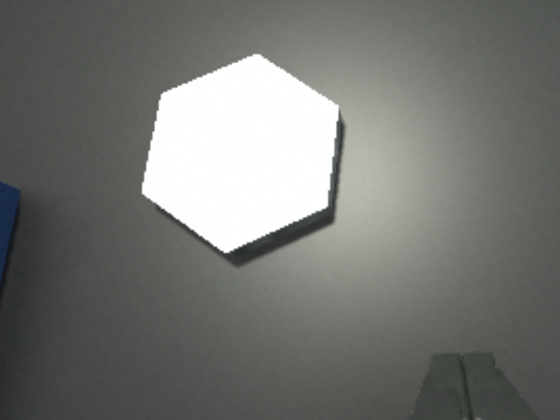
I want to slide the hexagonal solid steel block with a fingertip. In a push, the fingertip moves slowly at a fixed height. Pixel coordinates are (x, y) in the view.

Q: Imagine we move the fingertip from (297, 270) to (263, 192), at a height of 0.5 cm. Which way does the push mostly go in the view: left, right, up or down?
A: up

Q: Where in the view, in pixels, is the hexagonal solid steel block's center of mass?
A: (246, 154)

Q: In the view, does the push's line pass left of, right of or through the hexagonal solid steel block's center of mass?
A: Through it

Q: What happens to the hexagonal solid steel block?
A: It slides along with almost no turn.
